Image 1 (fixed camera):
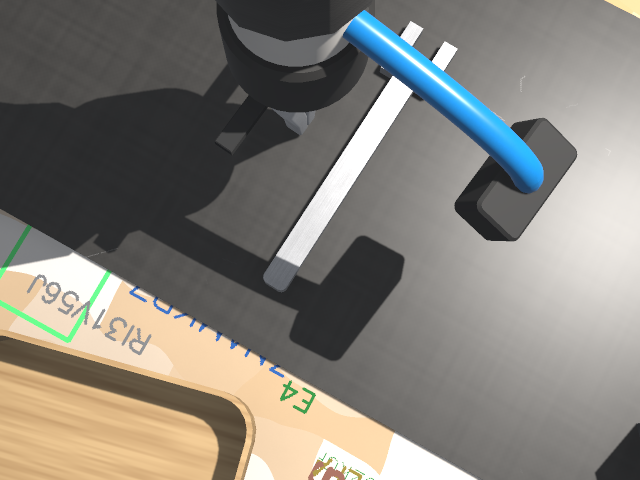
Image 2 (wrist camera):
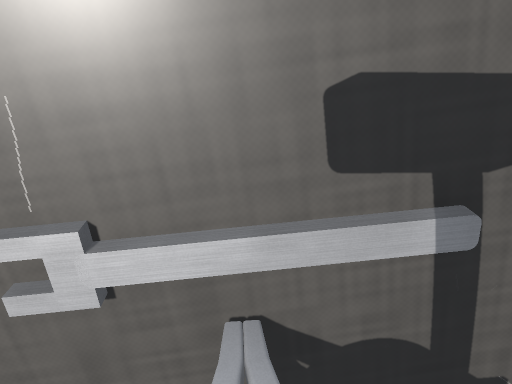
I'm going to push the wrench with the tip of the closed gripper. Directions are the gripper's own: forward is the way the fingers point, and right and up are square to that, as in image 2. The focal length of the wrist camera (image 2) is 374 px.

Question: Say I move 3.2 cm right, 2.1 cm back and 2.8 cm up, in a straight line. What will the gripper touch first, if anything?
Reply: Nothing
